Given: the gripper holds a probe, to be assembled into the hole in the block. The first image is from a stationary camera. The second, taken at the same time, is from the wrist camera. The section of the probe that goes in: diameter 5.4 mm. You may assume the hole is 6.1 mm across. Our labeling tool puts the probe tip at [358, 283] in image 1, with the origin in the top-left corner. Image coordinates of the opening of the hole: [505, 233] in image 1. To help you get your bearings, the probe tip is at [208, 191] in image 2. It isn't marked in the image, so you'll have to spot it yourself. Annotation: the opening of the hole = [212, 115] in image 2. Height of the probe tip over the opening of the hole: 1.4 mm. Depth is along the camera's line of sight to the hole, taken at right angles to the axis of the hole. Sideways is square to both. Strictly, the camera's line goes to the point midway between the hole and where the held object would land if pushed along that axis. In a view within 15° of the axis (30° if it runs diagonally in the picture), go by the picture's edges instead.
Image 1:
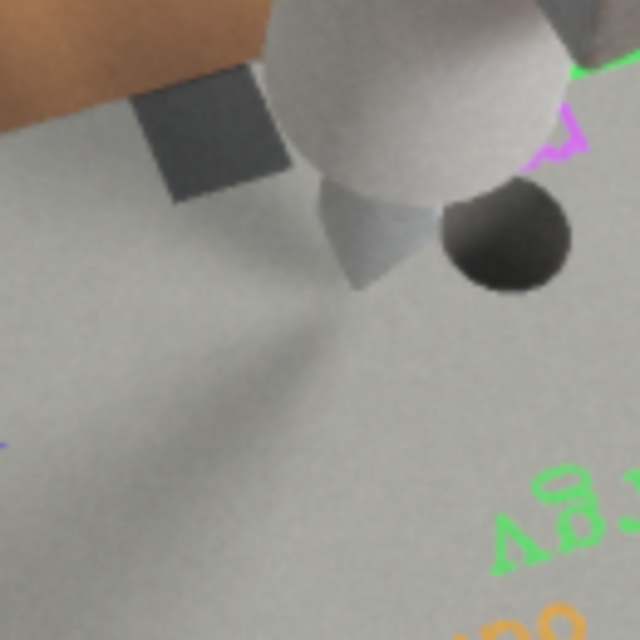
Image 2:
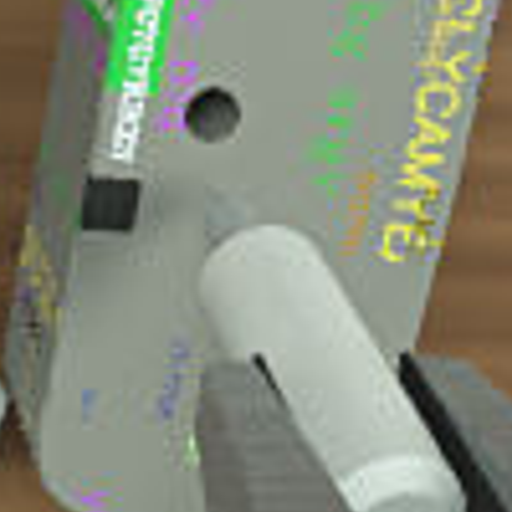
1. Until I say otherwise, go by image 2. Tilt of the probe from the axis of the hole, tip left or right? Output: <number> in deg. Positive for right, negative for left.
1
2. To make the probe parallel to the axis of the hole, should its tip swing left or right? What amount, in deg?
1° left
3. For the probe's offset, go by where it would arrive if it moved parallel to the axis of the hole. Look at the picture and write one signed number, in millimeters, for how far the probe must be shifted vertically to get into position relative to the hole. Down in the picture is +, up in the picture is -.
-8.0 mm
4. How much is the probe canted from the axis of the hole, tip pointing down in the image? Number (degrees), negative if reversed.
-3
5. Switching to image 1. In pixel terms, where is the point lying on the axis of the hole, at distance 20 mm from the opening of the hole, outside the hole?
[584, 35]
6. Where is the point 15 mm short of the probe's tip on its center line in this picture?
[395, 140]
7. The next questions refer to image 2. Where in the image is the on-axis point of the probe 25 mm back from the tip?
[270, 302]
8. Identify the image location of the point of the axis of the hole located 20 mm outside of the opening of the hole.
[266, 186]
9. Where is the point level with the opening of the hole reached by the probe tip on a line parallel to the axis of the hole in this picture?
[205, 186]
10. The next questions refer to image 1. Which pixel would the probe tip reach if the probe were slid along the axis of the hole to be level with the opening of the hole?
[353, 296]
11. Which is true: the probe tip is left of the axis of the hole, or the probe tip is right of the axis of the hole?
Left
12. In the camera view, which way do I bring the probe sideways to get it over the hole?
To the right
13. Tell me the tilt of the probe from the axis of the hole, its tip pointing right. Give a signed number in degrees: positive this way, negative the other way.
2
